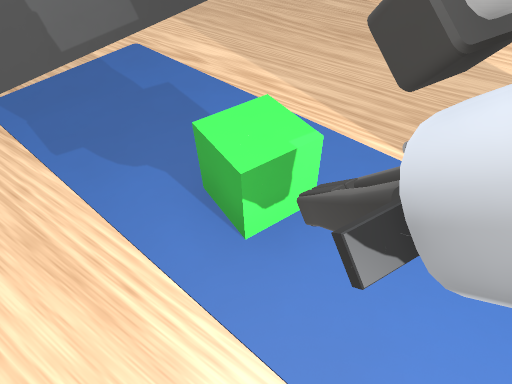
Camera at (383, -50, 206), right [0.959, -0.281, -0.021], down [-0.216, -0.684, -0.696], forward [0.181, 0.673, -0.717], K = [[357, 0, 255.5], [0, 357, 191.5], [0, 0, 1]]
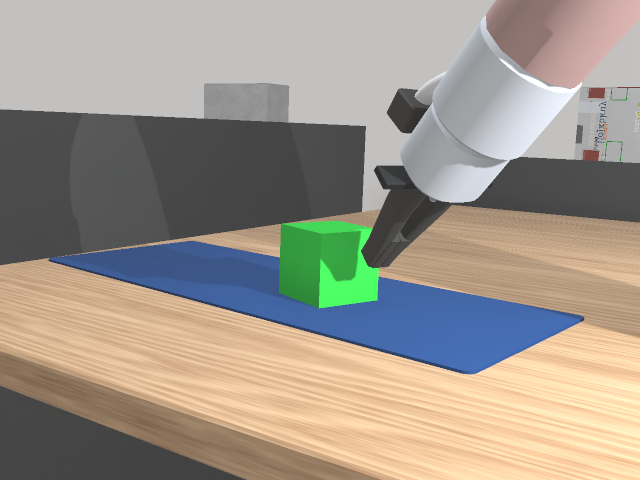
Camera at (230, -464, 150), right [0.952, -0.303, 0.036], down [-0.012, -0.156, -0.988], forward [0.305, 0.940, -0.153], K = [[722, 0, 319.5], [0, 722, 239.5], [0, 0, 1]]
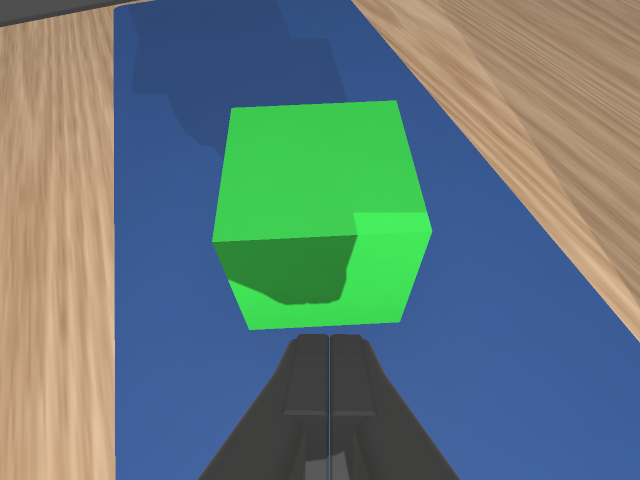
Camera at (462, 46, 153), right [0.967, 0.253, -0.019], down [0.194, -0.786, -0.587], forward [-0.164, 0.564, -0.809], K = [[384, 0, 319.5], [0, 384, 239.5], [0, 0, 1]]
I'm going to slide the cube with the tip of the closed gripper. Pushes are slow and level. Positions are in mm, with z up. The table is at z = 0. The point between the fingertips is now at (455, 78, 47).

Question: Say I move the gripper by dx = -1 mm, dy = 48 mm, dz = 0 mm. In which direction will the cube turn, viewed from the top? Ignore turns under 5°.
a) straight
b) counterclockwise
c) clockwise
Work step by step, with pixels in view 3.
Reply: The push goes from (329, 369) to (359, 234).
In view 3, it goes mostly up.
The center of mass is at (319, 220). Projected to the push's height, it's at (318, 195).
The push's line passes right of the center of mass.
Pushing up, right of the center of mass, turns it counterclockwise.
Answer: b

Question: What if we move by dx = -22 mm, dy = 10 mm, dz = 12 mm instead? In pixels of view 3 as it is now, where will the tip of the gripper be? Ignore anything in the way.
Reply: (259, 300)

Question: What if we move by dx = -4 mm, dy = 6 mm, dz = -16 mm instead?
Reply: (321, 364)
